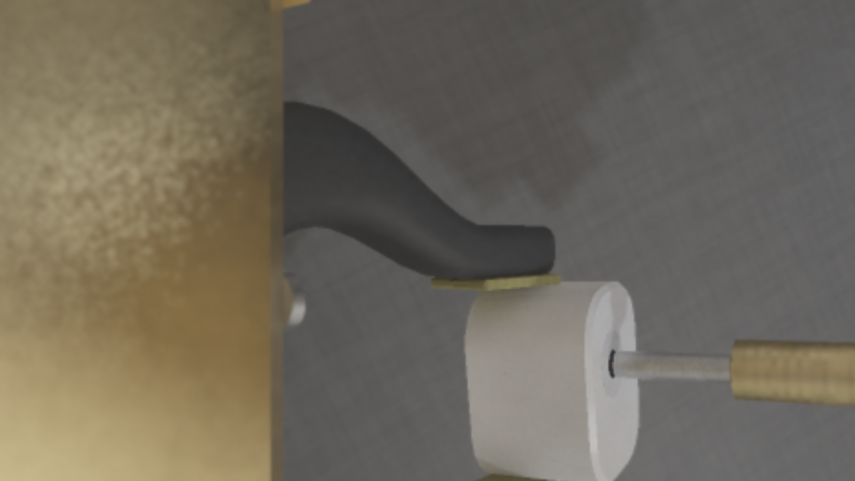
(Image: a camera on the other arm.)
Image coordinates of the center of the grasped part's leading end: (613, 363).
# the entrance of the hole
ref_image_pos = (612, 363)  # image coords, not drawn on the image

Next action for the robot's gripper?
It's lined up and straight, so push it straight in.

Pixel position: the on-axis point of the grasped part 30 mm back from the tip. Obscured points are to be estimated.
(827, 373)

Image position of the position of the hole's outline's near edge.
(608, 363)

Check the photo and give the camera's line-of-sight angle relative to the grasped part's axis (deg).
72°

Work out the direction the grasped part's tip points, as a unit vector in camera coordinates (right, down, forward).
[-0.92, 0.02, 0.38]

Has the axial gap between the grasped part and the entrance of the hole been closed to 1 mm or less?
Yes

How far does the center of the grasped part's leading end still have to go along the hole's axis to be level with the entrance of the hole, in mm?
0 mm

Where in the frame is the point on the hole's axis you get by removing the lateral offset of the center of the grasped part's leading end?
(613, 363)

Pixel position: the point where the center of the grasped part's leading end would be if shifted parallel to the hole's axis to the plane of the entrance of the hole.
(612, 363)

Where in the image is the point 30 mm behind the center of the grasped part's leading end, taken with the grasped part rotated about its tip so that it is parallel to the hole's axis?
(827, 373)
